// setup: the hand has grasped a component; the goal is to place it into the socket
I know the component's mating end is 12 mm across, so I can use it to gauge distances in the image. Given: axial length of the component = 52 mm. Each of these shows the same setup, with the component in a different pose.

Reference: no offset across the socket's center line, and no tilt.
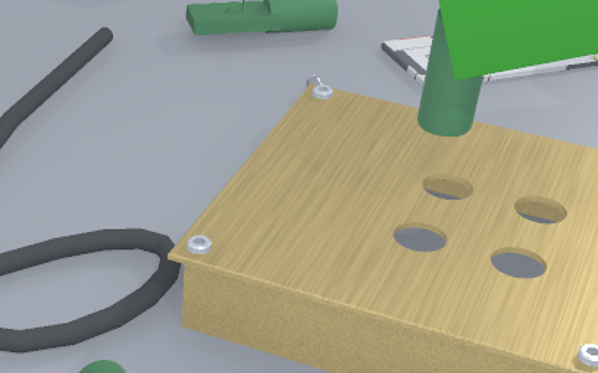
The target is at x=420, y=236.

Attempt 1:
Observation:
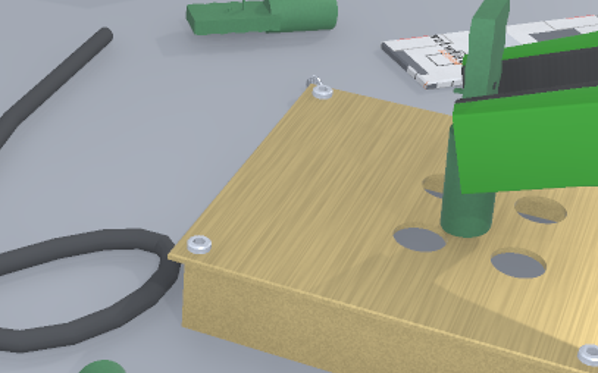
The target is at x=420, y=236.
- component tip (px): x=465, y=225
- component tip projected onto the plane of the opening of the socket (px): x=464, y=231
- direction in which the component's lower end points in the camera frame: [0.06, 0.76, 0.65]

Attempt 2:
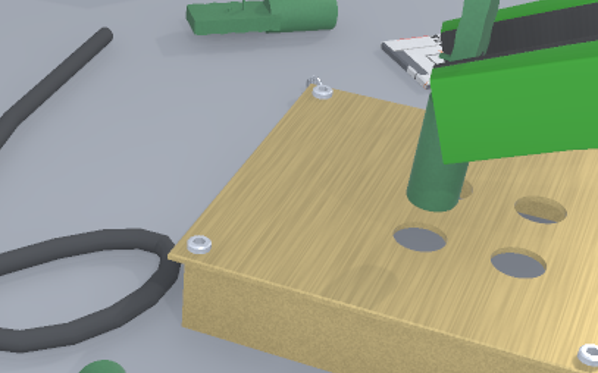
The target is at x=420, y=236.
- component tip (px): x=431, y=198
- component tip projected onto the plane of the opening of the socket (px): x=422, y=240
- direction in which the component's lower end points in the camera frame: [-0.06, 0.72, 0.69]

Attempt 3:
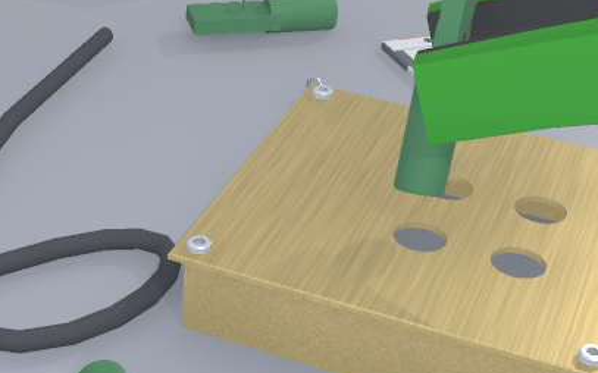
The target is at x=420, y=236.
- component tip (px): x=418, y=191
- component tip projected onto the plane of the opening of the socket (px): x=411, y=226
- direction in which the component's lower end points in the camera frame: [-0.13, 0.91, 0.39]

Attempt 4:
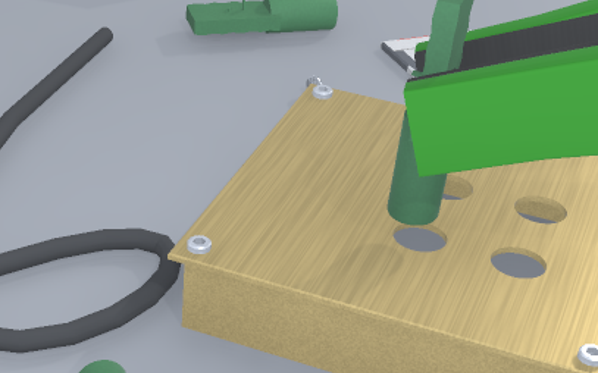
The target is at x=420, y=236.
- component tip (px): x=412, y=212
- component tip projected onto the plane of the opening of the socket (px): x=407, y=236
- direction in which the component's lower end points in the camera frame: [-0.03, 0.73, 0.68]

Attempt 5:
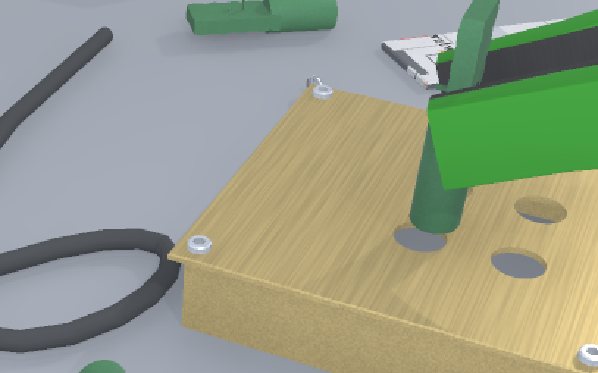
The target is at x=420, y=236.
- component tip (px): x=434, y=220
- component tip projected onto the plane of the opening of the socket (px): x=432, y=230
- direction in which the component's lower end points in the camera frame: [-0.03, 0.72, 0.70]

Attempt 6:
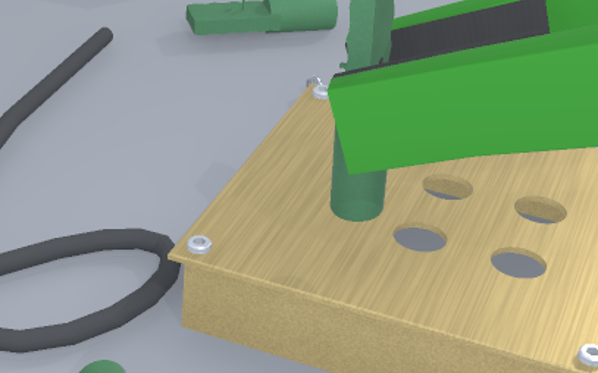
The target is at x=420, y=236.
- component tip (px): x=356, y=208
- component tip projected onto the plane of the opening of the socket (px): x=349, y=250
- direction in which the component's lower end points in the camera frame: [0.04, 0.73, 0.68]

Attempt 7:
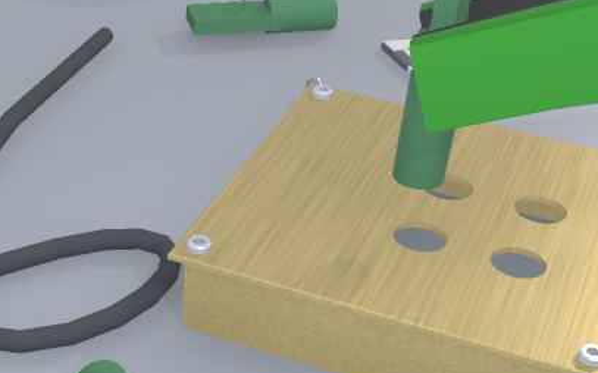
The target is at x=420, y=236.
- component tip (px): x=417, y=178
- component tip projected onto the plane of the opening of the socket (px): x=407, y=228
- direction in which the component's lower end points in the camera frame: [-0.05, 0.78, 0.62]
